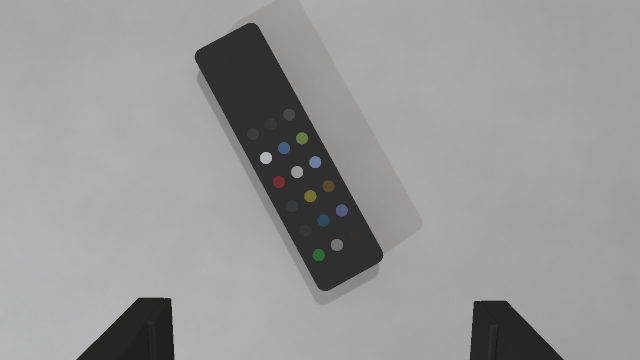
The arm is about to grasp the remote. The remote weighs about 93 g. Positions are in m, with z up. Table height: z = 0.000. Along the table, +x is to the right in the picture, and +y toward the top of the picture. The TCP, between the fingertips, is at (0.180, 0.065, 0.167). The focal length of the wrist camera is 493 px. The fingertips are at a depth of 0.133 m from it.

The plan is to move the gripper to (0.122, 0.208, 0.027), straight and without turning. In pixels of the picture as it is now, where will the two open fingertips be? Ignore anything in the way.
(152, 22) and (291, 22)

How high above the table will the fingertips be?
0.027 m

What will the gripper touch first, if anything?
Nothing
